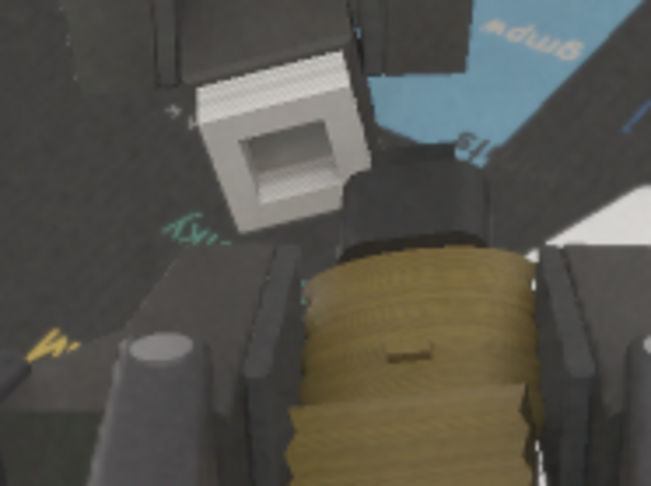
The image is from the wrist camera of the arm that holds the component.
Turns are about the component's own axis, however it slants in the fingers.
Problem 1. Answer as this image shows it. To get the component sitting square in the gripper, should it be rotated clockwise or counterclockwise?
clockwise
